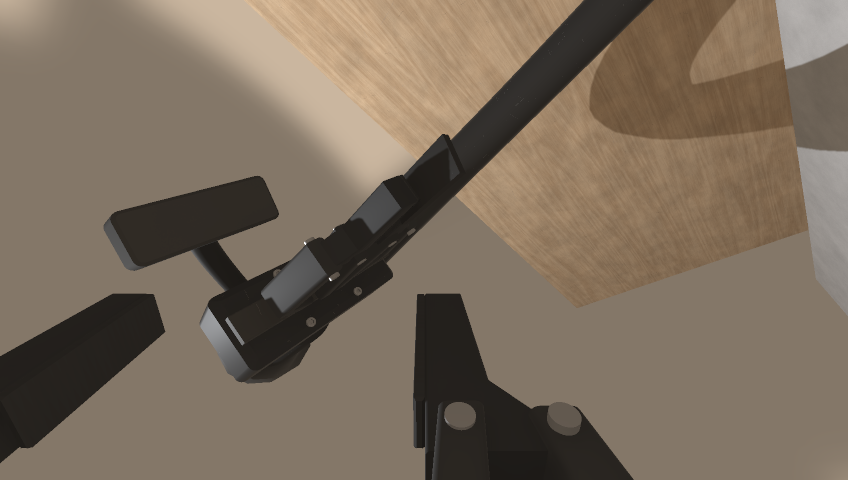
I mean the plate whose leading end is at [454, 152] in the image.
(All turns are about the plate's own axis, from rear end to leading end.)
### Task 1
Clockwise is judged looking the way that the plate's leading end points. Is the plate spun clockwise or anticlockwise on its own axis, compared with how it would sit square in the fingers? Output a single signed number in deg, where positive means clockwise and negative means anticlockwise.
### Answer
-19.6
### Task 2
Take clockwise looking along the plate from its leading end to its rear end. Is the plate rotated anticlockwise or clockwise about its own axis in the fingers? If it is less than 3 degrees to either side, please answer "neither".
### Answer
Clockwise
